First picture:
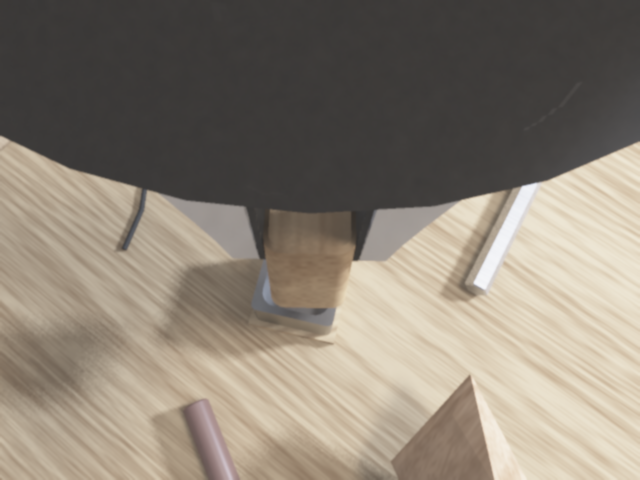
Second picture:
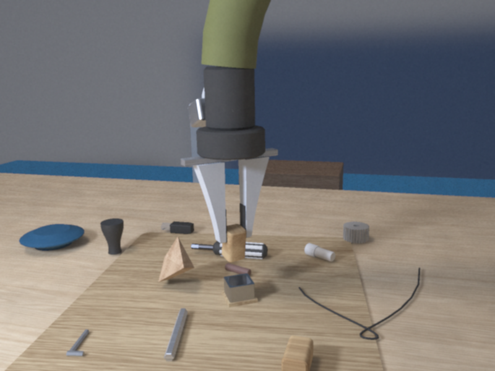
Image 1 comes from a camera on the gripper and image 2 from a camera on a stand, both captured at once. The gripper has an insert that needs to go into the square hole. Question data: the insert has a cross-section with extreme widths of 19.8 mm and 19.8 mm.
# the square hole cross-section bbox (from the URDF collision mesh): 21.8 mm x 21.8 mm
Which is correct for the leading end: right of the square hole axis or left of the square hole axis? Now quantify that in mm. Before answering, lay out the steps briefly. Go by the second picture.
Leading end at (233, 256), square hole at (238, 280)
Gap along the axis ≈ 24.5 mm
Pushed straight in, it lands at (233, 278)
Its miss has a component of 4.9 px left
Scale that way ≈ 0.97 px/mm
Offset = 4.9 / 0.97 = 5.1 mm
So: Left, 5.1 mm
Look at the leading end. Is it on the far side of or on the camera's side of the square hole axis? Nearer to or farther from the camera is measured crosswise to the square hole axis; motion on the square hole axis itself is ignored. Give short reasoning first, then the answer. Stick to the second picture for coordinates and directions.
The second picture: leading end at (233, 256), square hole at (238, 280)
The first picture: leading end at (308, 275), square hole at (300, 278)
Let g be the gap along the axis, d the offset away from the second picture's camera, and s the offset to the right in the second picture
s ≈ -5.1 mm
In the second picture it looks 23.9 mm out along the axis: 0.89 g + 0.45 d = 23.9
In the first picture it looks 0.7 mm out along the axis: 0.28 g - 0.83 d + 0.48 s = 0.7
Solving: g = 24.6 mm, d = 4.5 mm
So: Far side
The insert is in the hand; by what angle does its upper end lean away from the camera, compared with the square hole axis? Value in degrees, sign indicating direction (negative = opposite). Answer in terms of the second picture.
-8
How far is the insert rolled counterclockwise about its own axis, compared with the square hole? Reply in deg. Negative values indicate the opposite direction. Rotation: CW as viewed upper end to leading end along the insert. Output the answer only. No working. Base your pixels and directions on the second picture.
+12
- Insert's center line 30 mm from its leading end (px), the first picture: (310, 216)
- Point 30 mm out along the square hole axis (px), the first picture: (299, 246)
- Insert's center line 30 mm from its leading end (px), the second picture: (234, 230)
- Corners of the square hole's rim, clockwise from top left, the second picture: (226, 277), (246, 274), (252, 283), (231, 286)
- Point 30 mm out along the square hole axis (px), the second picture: (238, 253)
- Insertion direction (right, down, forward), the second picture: [0.02, 0.97, 0.24]
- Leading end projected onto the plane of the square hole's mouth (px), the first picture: (308, 297)
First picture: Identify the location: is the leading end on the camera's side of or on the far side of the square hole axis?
Camera's side
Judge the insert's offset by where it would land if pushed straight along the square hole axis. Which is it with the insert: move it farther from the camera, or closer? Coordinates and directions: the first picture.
Move it farther from the camera, 6.4 mm.
